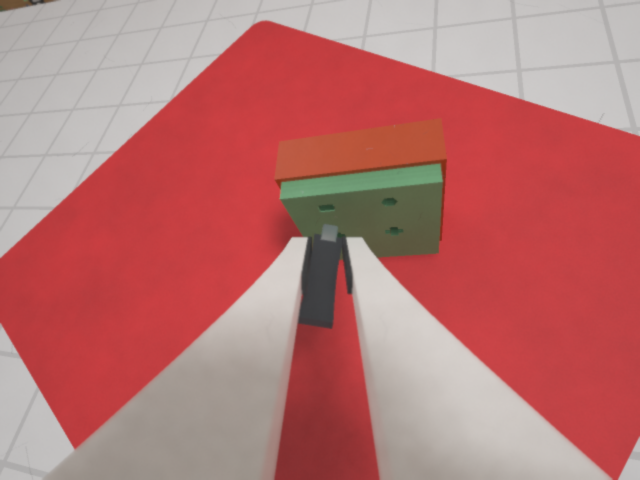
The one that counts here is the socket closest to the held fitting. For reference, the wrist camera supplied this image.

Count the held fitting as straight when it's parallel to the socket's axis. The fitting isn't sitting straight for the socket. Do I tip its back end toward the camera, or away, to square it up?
Away
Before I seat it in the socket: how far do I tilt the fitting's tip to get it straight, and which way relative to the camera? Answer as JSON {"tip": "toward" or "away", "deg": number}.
{"tip": "toward", "deg": 19.6}
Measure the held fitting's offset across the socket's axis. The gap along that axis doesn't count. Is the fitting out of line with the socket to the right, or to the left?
right
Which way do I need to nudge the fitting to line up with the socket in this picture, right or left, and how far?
Left, 2 mm
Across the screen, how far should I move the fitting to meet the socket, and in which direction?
2 mm to the left
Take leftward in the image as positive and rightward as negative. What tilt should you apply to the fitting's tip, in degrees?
4.8°
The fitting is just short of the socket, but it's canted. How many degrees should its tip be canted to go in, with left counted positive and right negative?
+4.8°
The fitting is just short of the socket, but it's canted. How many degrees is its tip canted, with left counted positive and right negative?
-4.8°
